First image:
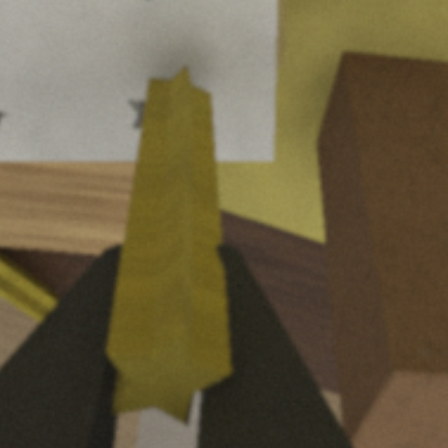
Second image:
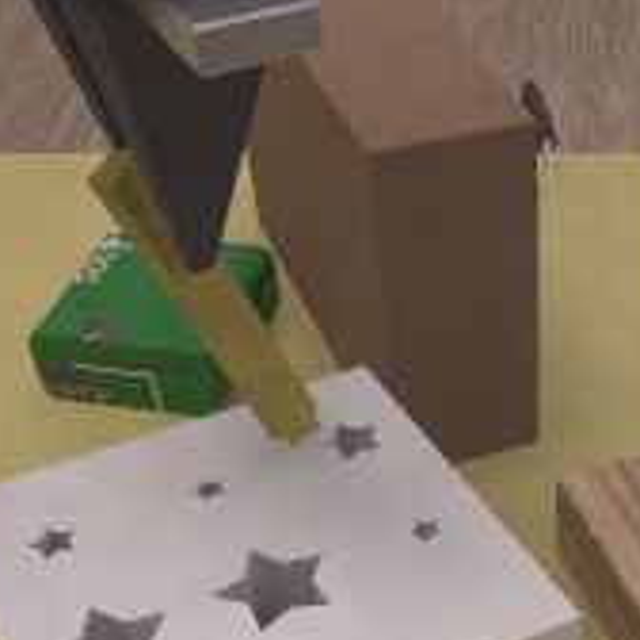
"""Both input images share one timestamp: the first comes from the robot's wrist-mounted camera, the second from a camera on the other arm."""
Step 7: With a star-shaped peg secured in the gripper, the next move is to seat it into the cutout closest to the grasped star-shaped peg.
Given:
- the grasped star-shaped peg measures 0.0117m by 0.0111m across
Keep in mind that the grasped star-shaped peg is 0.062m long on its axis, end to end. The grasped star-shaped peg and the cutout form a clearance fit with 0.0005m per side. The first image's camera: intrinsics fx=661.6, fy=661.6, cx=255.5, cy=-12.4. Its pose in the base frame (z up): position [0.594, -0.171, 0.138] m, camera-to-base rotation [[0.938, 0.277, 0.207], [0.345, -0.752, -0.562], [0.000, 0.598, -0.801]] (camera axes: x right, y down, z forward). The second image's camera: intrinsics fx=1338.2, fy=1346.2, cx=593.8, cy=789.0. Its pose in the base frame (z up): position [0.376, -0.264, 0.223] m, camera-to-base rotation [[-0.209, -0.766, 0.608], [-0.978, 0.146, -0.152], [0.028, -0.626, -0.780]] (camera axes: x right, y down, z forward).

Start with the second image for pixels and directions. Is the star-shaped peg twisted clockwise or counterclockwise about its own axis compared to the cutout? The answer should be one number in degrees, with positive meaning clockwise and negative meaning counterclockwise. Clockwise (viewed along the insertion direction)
0
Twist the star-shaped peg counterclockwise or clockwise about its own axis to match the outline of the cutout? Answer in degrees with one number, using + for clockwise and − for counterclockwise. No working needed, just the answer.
0
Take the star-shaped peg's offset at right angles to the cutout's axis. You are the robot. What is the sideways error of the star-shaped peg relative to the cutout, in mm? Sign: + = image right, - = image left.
-10 mm
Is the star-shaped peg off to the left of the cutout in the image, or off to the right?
It's off to the left.
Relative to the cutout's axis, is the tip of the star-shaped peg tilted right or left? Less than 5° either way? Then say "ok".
right
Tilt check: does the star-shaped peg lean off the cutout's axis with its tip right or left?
right
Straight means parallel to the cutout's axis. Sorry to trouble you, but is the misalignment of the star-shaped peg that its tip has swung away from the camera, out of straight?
Yes
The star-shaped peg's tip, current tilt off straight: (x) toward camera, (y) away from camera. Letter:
y
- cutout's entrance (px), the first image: (158, 114)
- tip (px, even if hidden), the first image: (177, 94)
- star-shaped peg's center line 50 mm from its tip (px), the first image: (168, 290)
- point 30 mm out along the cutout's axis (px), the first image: (135, 258)
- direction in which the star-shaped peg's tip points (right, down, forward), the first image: [-0.09, -0.27, 0.96]
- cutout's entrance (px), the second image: (352, 440)
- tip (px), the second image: (300, 428)
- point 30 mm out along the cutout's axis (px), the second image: (334, 308)
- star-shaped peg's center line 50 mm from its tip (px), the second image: (157, 221)
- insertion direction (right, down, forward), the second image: [-0.03, 0.63, 0.78]
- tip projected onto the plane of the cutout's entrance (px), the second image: (302, 441)
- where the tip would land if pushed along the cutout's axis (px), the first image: (179, 81)
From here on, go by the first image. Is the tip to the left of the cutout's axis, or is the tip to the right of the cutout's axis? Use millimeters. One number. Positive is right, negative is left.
3
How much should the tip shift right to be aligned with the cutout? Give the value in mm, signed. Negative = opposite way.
-3
